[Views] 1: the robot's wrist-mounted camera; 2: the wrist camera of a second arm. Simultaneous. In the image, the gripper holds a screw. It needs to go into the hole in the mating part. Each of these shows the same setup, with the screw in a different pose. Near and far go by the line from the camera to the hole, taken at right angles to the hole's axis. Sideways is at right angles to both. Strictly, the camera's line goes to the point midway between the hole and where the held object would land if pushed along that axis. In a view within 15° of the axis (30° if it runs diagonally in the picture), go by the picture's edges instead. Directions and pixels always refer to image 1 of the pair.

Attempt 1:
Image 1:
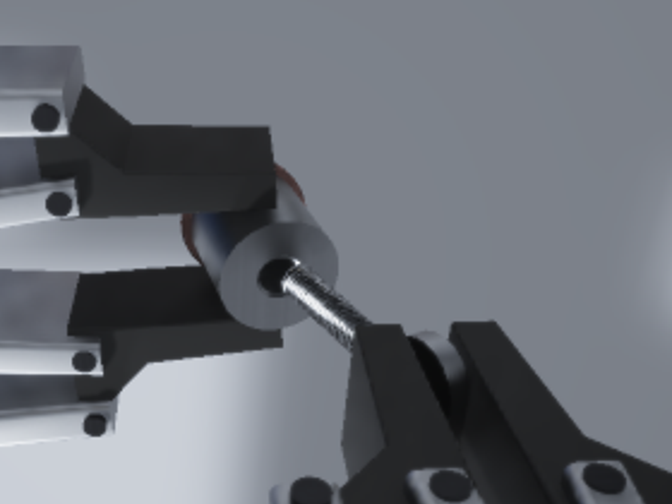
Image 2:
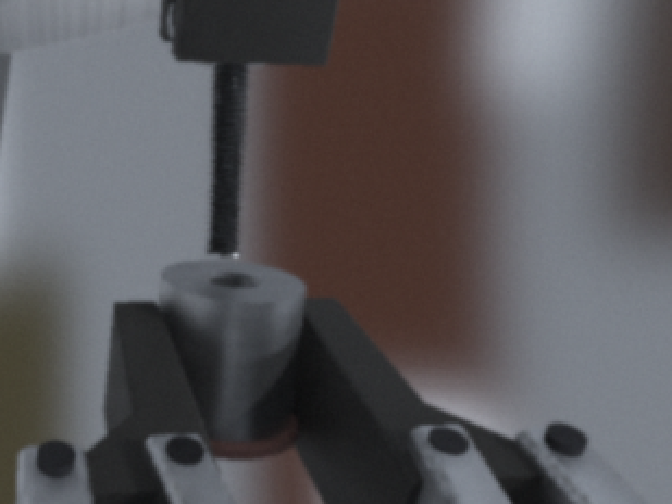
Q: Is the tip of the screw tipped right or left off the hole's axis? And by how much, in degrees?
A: 10° left
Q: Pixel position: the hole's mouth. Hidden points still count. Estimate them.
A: (280, 277)

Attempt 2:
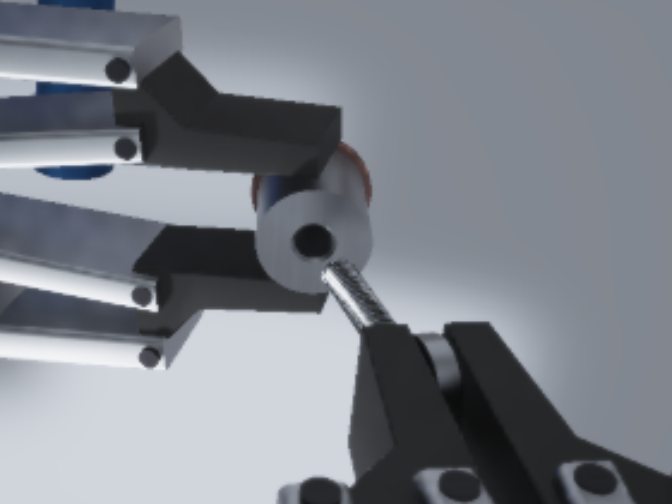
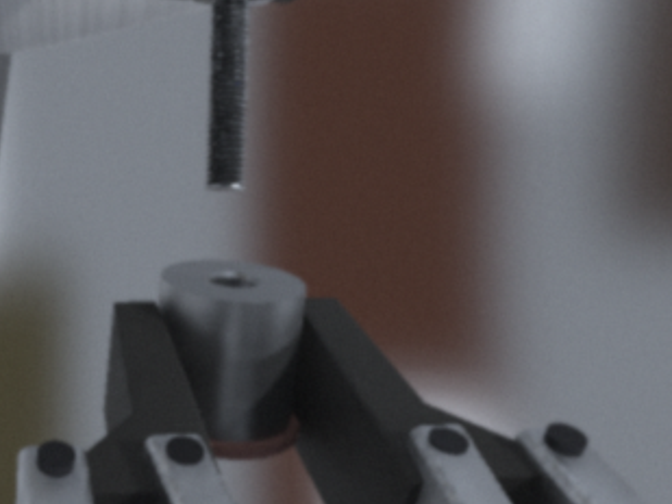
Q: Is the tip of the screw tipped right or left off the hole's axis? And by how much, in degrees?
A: 17° left
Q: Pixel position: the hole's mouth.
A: (314, 243)
